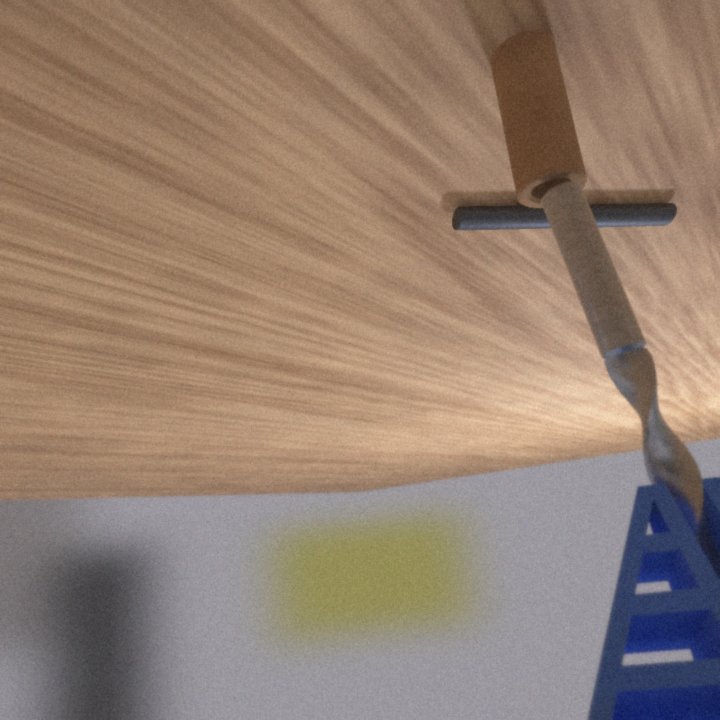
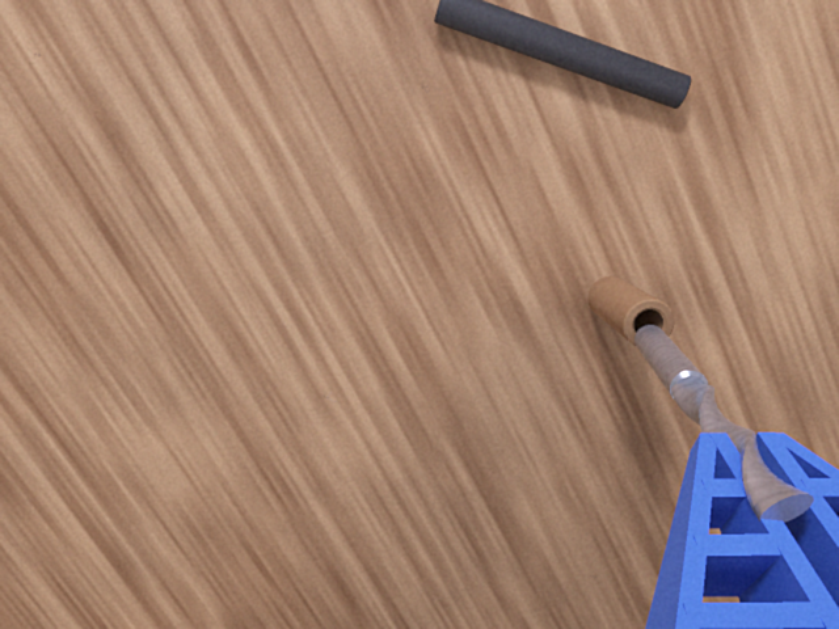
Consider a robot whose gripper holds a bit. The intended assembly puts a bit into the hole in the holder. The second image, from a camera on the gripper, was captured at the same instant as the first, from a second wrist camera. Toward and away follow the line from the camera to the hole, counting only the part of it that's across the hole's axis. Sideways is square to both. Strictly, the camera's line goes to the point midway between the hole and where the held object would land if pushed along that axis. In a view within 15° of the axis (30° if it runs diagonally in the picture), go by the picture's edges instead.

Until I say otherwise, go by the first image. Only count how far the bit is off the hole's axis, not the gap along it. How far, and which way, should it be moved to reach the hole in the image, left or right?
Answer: 1 mm left
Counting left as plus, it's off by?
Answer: -1 mm
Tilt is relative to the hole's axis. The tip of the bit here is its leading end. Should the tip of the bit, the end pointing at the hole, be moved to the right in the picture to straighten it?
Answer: Yes
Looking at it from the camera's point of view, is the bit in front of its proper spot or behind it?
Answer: front
